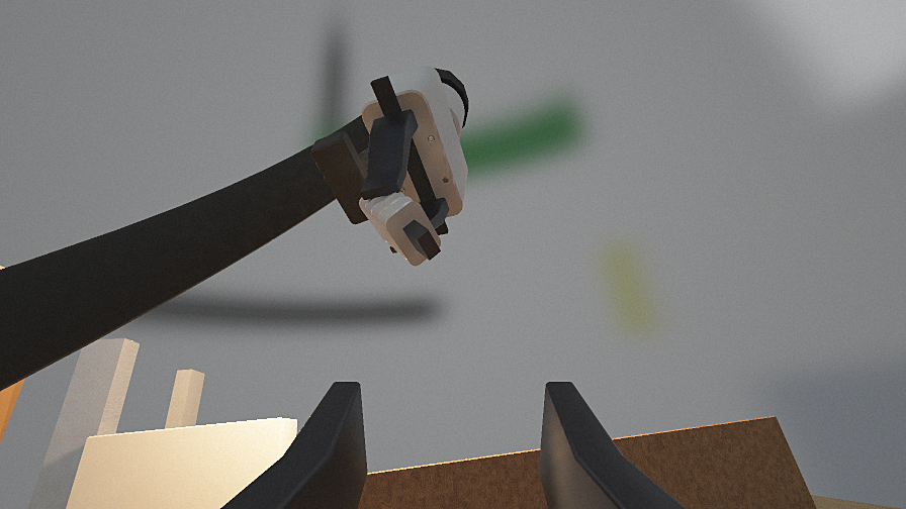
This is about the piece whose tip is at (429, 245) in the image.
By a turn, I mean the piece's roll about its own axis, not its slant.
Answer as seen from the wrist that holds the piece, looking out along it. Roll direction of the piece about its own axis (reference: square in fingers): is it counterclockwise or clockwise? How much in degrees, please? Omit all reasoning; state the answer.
Clockwise, 6.2 degrees
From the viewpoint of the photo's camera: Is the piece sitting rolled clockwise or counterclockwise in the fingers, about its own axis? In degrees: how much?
Counterclockwise, 6.2 degrees
